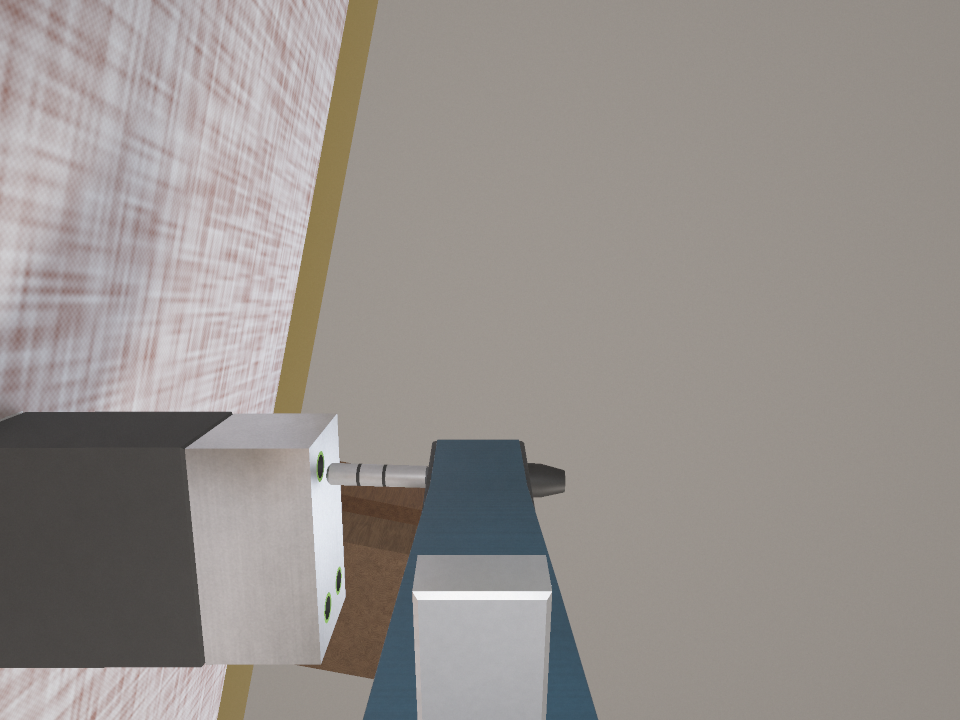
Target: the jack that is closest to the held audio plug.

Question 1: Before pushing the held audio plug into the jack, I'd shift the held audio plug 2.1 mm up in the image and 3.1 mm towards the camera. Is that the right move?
No. Tilt the held audio plug's tail end 3° away from the camera, pivoting on its tip. Then make that move, and push it straight in.
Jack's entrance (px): [320, 466]
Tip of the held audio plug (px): [328, 473]
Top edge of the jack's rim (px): [320, 454]
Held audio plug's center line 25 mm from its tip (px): [412, 476]
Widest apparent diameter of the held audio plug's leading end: 15 px
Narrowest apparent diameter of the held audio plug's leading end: 4 px
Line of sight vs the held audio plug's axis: 74°
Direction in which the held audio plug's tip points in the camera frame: [-1.00, -0.02, 0.05]
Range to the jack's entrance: 18.4 cm
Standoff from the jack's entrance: 1.7 mm
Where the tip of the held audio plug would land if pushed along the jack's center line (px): [322, 473]
